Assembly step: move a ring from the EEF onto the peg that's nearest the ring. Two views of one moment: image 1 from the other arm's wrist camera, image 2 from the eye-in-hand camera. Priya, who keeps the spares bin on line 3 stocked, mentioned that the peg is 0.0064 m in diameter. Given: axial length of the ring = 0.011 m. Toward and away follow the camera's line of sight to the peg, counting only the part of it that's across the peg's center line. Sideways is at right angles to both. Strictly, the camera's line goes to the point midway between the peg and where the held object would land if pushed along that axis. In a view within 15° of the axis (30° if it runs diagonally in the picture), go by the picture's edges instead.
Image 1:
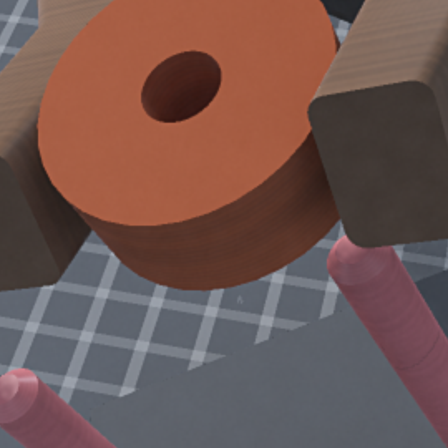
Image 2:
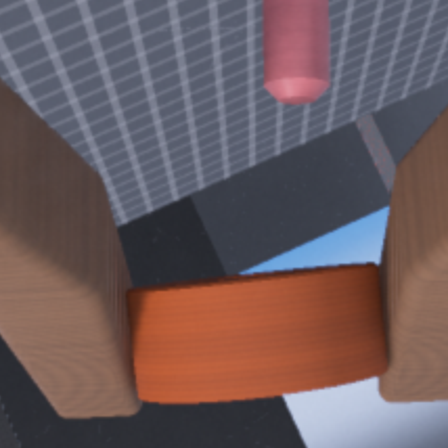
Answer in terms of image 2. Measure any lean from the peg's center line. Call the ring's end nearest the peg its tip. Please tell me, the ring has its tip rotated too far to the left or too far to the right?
Too far to the left.
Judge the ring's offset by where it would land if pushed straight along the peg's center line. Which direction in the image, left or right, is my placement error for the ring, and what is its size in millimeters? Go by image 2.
Left, 4.8 mm
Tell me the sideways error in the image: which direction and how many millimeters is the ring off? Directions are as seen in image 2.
Left, 4.8 mm
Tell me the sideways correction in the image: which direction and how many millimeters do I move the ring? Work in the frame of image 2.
Right, 4.8 mm
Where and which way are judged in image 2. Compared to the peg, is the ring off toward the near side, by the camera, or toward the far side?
Toward the far side, 1.5 mm.
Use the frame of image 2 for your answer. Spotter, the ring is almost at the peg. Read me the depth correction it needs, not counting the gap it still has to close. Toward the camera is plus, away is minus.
+1.5 mm
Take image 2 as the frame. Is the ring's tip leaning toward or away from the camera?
It's leaning toward the camera.
